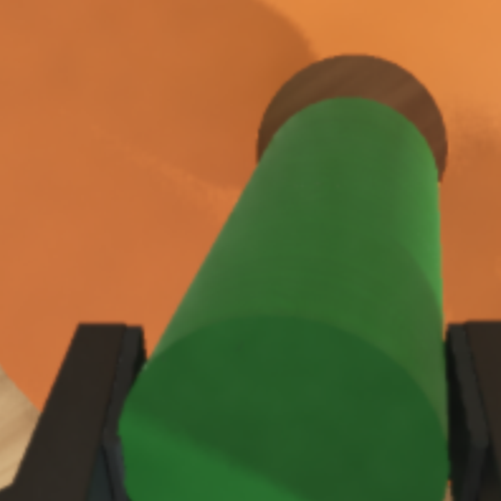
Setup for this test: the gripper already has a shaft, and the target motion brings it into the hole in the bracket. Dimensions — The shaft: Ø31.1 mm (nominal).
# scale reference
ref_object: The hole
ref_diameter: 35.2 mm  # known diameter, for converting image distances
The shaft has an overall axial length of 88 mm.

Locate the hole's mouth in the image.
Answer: [351, 155]

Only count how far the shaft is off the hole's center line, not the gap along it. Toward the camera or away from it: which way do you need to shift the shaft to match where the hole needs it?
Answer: Toward

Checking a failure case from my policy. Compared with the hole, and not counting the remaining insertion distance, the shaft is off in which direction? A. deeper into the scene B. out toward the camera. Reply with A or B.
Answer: A

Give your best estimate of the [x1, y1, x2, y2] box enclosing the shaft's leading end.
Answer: [258, 97, 438, 275]

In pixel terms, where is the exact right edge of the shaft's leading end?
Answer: [438, 187]

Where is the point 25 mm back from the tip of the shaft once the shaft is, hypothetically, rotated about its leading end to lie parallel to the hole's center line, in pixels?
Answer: [348, 240]

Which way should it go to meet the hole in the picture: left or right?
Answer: Right

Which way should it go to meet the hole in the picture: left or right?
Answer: Right

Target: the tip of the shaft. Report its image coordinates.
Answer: [347, 190]

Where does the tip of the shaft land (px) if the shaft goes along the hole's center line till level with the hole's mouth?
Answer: [346, 168]

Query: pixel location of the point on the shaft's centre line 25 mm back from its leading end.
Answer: [335, 239]

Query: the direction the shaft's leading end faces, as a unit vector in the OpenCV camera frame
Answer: [0.13, -0.51, 0.85]

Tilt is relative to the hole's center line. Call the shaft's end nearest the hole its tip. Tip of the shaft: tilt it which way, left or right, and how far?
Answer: 5° to the left

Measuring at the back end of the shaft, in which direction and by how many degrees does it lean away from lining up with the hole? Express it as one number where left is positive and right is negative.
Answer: +5°
